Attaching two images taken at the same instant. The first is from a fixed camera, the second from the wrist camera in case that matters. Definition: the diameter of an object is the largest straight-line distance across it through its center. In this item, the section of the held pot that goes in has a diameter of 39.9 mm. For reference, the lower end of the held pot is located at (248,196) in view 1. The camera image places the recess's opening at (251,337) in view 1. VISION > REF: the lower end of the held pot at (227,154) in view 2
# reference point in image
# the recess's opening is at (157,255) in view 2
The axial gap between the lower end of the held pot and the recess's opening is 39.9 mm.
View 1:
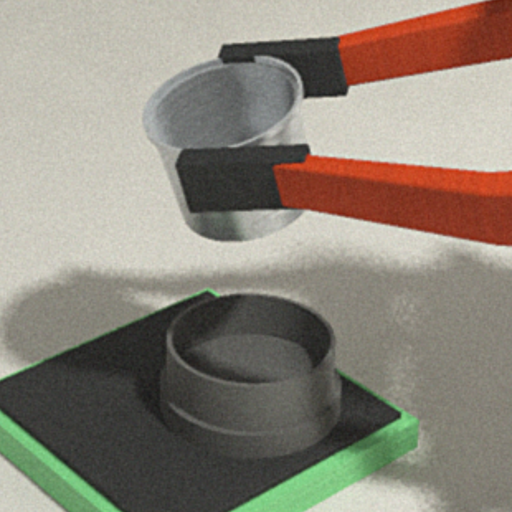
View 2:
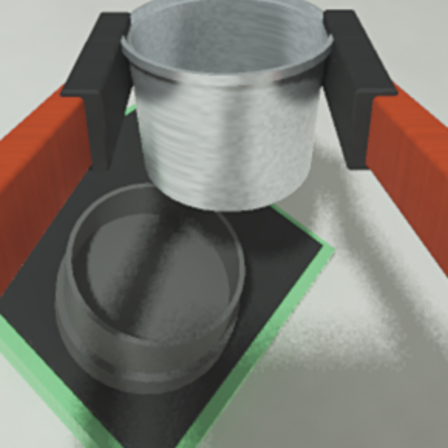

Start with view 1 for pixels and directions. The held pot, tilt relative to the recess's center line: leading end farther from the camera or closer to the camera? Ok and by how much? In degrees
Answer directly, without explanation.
Farther, 10.3°
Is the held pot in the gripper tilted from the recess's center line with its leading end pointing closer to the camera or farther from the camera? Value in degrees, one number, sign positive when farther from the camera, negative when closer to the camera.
+10.3
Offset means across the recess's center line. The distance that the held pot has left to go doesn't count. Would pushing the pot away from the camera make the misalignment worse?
Yes
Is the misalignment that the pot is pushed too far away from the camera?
Yes
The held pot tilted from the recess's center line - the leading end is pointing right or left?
Right
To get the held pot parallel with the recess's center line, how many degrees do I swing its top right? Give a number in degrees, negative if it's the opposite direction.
+13.3
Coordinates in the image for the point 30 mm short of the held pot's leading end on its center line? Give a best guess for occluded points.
(224,113)
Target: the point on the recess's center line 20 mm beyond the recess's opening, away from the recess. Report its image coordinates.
(252,277)
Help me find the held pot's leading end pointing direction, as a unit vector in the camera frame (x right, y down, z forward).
[0.23, 0.85, 0.47]
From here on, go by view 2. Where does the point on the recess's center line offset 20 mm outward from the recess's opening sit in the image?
(168,210)
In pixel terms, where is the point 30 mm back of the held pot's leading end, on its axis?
(226,42)
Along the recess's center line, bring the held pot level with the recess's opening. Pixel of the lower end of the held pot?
(196,248)
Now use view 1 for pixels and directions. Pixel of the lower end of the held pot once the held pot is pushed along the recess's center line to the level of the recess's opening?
(246,316)
